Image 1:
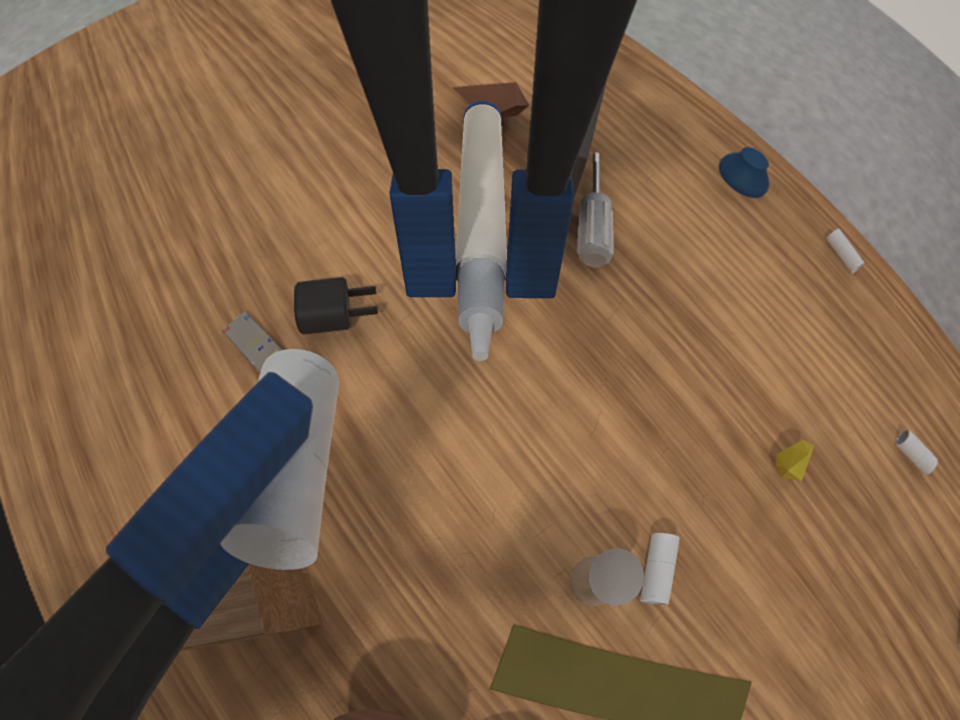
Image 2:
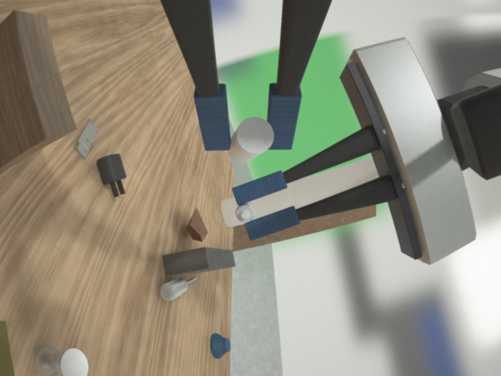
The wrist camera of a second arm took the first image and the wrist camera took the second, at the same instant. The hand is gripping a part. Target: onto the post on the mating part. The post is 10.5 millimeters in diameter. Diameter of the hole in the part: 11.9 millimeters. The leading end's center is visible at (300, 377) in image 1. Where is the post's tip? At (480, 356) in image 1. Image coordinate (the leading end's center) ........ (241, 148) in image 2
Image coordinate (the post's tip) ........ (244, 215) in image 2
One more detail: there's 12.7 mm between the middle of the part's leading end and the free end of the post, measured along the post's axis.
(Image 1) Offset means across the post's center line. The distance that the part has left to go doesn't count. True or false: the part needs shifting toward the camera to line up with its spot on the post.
False

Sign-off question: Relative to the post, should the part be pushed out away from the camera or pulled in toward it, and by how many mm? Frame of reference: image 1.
Out away from the camera, 4 mm

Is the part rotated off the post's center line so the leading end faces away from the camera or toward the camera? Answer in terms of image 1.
Away

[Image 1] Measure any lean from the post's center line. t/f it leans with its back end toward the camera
true

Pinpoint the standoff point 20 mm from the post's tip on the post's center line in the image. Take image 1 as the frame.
(479, 444)

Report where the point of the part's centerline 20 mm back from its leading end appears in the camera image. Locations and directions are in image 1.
(281, 469)

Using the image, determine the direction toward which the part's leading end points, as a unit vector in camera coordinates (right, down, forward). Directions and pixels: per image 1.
[-0.07, -0.68, 0.73]

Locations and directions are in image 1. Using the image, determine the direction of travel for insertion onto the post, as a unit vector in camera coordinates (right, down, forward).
[0.01, -0.80, 0.61]

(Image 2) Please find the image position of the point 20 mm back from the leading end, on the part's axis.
(248, 141)

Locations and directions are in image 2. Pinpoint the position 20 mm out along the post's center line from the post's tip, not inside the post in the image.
(244, 218)

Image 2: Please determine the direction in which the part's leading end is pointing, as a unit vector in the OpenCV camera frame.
[-0.18, 0.03, 0.98]

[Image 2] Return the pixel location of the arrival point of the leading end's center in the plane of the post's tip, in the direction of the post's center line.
(241, 152)

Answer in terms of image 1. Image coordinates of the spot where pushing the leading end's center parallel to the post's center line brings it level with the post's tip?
(313, 323)

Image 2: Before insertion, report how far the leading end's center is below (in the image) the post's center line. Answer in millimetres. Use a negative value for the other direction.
-34

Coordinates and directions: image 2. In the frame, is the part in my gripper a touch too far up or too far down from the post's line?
up

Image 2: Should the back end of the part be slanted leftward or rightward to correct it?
It should be slanted leftward.

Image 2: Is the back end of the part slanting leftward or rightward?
It slants rightward.
